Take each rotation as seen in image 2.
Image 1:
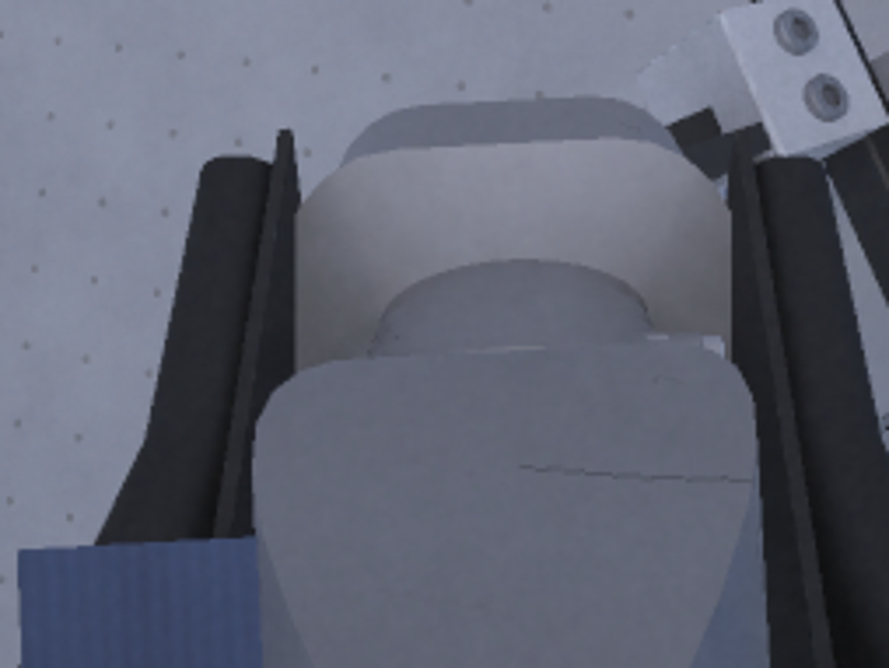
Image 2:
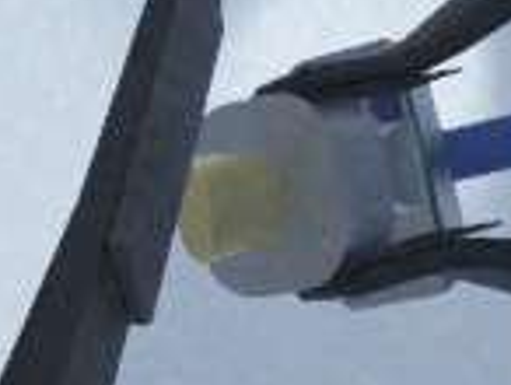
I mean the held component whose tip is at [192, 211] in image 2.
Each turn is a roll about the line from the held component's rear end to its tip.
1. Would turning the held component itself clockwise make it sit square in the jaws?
no
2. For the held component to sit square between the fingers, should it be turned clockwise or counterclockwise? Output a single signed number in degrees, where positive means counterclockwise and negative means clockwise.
3
